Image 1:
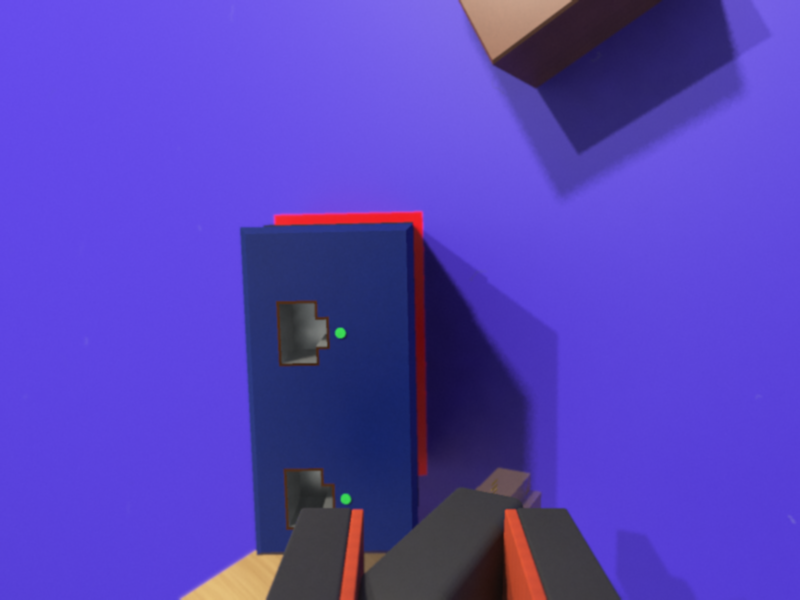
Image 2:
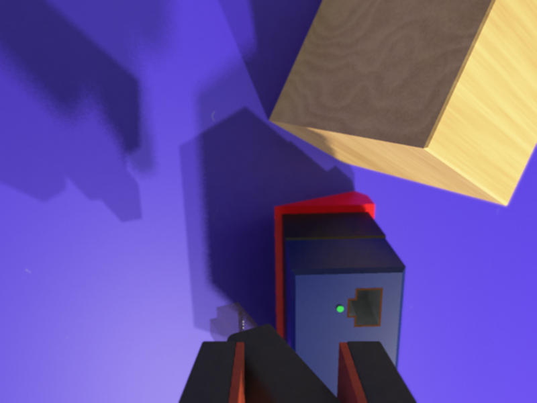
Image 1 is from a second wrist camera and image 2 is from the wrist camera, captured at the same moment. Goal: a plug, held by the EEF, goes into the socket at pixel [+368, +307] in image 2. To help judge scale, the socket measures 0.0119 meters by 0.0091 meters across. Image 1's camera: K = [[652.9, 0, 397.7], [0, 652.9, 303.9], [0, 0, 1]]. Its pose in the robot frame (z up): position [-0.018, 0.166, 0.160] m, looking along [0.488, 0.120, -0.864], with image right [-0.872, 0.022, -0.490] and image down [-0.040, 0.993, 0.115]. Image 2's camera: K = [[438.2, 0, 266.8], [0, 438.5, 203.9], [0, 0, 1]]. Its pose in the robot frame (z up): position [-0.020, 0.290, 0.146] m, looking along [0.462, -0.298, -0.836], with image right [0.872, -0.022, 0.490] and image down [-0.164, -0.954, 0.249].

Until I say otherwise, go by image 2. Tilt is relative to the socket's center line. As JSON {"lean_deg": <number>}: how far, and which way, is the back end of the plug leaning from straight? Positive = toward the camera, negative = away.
{"lean_deg": -5.0}
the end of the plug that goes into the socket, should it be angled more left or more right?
right
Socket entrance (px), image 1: (304, 499)
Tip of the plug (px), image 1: (513, 498)
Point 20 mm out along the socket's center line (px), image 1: (287, 546)
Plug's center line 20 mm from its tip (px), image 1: (478, 540)
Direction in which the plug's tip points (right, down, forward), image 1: [0.46, -0.10, 0.88]
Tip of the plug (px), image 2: (227, 321)
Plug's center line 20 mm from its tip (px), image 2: (257, 361)
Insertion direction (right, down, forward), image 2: [-0.01, -0.30, 0.95]
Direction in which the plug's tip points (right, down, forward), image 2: [-0.46, -0.28, 0.85]
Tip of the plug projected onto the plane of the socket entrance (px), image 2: (228, 314)
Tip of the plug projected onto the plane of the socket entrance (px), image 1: (510, 490)
